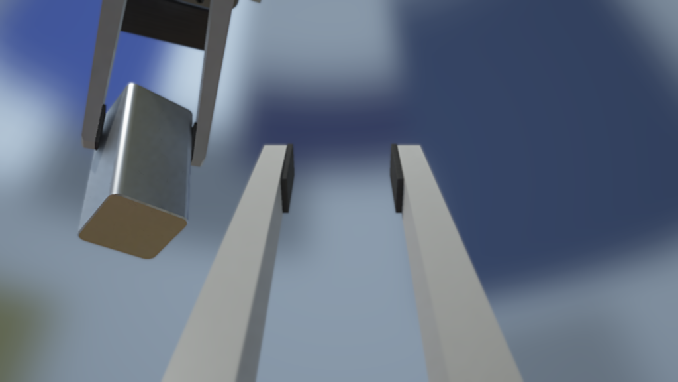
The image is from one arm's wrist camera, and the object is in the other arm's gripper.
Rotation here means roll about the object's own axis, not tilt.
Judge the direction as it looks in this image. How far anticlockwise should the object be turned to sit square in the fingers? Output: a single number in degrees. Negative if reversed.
21.0
